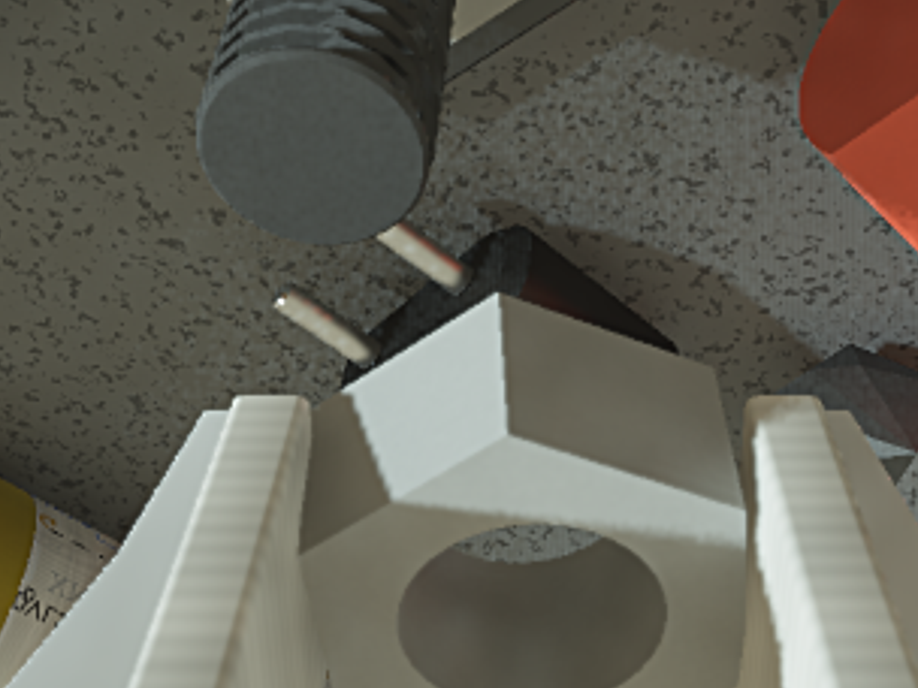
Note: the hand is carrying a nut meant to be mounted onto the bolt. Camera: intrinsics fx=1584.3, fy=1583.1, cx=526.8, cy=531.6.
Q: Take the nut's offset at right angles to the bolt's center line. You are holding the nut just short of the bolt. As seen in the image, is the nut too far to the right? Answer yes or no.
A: Yes

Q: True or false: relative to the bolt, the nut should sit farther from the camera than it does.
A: False

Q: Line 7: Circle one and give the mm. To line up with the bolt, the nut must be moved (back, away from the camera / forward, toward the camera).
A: Forward, toward the camera, 15.6 mm

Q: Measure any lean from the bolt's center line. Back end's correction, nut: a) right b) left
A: b

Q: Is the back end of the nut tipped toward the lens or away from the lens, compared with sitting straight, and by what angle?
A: Toward the lens, 6.9°

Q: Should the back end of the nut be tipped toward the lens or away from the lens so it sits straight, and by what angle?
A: Away from the lens, 6.9°
